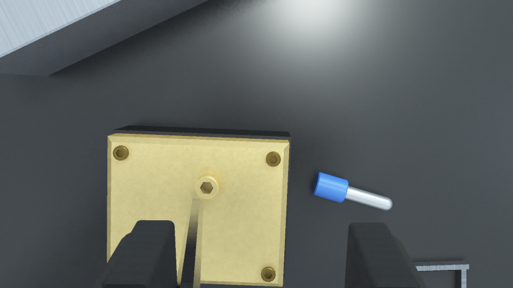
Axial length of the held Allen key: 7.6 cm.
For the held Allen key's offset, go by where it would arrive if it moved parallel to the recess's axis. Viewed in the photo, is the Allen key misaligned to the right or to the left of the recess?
Left
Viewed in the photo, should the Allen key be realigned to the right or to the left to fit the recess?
Right
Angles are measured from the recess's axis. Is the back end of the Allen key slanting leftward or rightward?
It slants rightward.
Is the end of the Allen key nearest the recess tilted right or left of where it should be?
left
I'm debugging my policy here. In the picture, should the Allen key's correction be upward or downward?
Upward
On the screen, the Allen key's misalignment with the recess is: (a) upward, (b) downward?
(b) downward
